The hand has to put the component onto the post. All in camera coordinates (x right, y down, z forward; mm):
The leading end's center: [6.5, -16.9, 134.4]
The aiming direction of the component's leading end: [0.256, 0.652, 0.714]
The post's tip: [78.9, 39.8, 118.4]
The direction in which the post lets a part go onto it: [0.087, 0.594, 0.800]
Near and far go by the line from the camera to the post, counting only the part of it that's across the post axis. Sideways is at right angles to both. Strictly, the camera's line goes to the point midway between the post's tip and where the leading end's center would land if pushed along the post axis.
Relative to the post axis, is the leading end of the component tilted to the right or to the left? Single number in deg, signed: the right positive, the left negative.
11

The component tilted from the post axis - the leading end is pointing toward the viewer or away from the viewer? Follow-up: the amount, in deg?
1° toward

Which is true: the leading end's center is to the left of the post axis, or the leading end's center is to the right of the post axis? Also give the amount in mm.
87.4 mm left

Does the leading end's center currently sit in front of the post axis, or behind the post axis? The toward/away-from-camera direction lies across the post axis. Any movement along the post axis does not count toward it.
Behind
